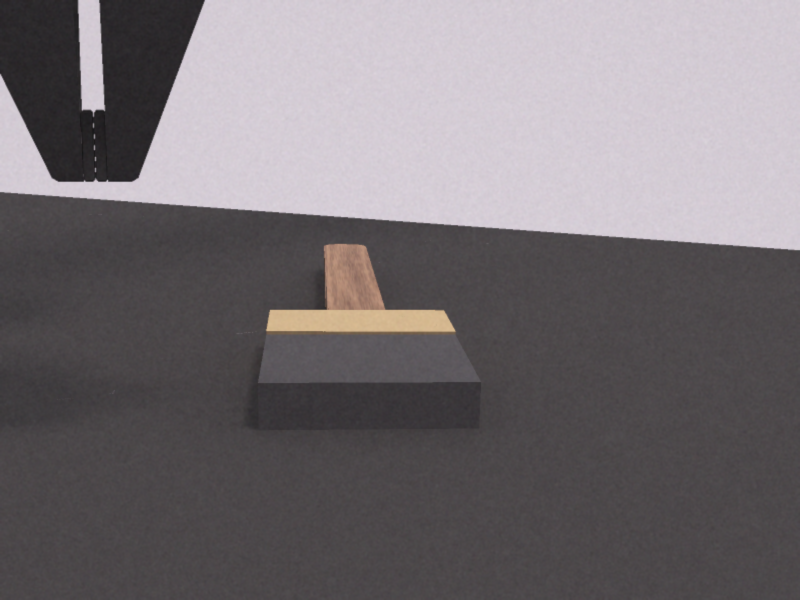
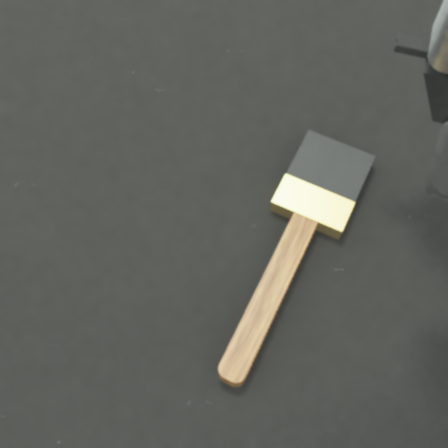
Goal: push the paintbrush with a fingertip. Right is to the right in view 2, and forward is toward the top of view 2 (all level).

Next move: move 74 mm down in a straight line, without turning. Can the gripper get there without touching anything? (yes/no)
no
